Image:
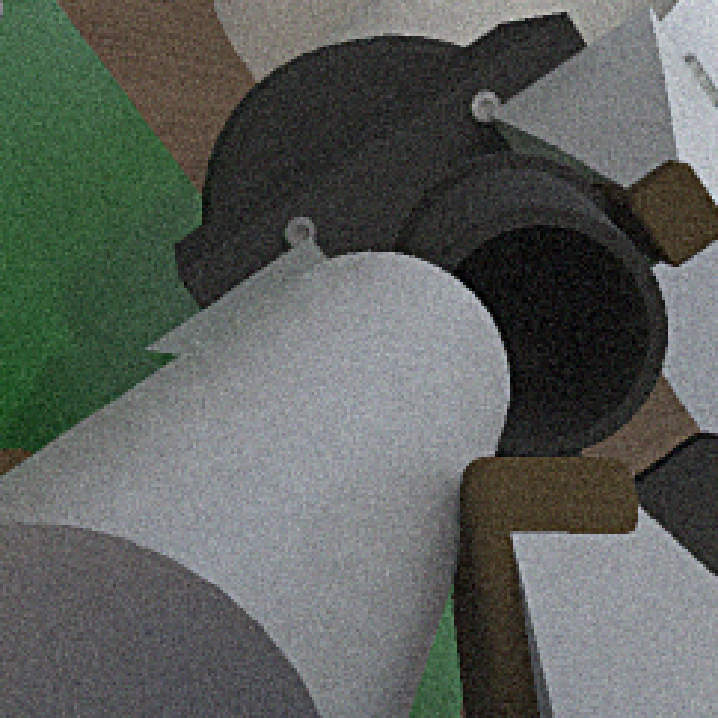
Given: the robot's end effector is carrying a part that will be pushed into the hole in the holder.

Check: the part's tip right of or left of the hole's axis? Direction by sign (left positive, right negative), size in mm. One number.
+17.5
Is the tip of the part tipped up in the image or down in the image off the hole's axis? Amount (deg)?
down, 3 deg
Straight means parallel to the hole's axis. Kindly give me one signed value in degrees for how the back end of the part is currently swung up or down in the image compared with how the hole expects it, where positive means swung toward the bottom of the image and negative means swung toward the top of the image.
-3°
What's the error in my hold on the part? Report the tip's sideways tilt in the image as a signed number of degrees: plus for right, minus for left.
7°
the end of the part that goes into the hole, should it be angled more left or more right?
left
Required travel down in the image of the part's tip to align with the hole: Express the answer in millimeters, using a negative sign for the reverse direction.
+8.4
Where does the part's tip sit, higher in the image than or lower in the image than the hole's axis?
higher
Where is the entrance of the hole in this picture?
(541, 333)
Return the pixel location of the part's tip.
(376, 384)
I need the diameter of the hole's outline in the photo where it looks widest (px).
217 px
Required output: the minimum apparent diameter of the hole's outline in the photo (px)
212 px
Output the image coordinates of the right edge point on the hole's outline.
(649, 332)
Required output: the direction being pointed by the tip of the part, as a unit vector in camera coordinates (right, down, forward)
[0.08, -0.06, 1.00]
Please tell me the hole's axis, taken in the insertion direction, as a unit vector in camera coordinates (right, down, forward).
[-0.05, -0.11, 0.99]
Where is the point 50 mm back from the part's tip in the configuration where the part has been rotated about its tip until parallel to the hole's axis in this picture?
(388, 603)
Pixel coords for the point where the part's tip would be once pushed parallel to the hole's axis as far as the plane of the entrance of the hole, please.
(369, 253)
